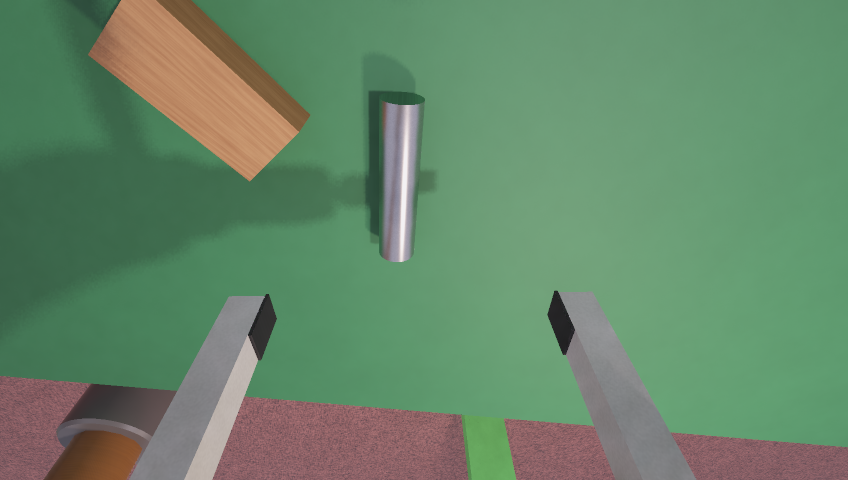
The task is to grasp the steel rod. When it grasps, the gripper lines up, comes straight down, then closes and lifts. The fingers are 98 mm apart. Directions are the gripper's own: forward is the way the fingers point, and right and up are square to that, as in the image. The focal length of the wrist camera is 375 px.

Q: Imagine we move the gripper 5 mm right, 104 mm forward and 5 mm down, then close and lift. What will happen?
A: It's held firmly, and lifts cleanly.
